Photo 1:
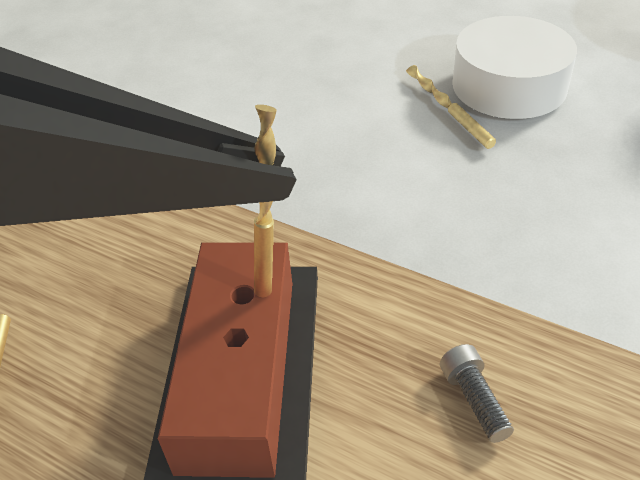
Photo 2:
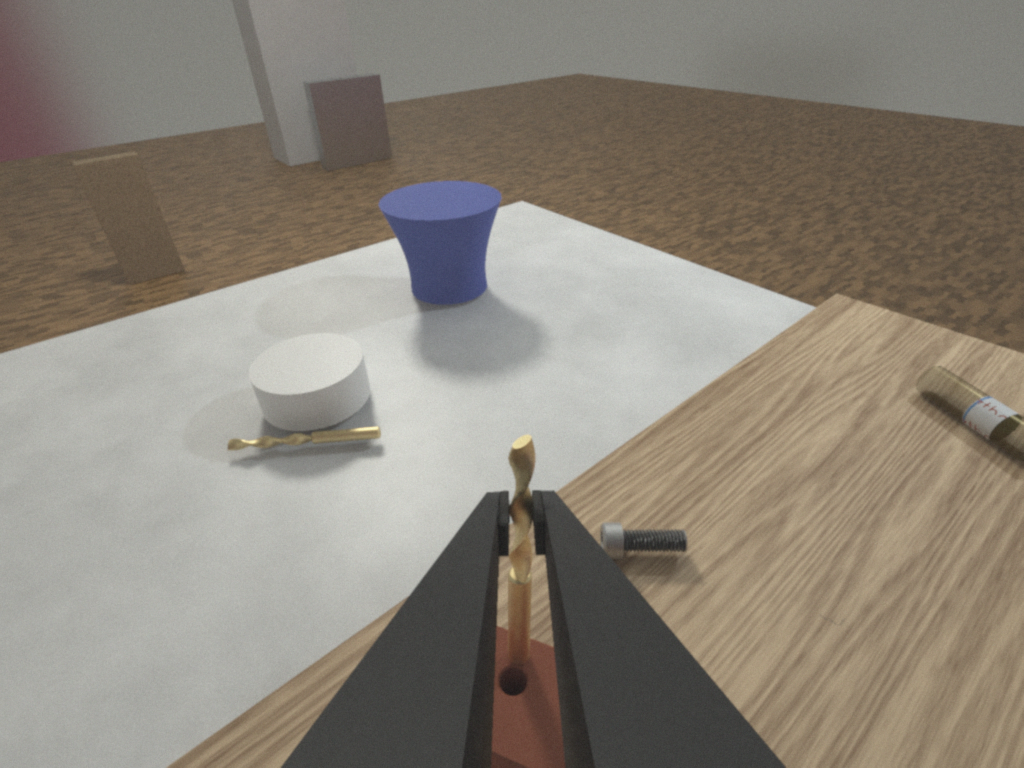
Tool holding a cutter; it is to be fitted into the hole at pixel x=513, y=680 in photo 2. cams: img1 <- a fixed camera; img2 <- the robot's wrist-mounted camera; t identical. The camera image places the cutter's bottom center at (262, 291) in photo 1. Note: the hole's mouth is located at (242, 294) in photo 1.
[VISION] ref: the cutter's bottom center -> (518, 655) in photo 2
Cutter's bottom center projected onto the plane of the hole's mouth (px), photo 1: (262, 292)
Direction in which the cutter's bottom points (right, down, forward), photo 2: [0.00, 0.87, 0.49]
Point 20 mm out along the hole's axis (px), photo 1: (233, 249)
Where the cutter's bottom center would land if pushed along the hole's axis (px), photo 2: (518, 656)
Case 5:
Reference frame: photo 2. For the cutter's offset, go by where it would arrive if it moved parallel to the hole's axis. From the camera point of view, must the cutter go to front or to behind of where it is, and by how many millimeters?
To front, 5.9 mm
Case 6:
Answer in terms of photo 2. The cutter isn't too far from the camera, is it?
Yes, it is.
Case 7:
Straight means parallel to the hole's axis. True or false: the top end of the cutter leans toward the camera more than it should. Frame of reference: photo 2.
False
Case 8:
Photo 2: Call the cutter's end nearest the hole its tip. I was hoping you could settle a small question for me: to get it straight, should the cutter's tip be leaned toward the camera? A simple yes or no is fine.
No
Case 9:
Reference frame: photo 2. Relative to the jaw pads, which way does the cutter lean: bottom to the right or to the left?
Left
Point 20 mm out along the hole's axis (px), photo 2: (510, 637)
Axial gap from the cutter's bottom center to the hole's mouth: 0.4 mm
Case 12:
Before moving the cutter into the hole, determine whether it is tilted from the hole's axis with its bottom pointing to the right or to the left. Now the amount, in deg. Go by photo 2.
Left, 2 degrees
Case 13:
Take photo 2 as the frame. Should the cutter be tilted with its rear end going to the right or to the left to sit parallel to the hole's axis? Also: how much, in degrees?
Left, 2 degrees
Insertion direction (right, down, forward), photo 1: [0.04, 0.71, 0.71]
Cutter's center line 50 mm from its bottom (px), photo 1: (264, 164)
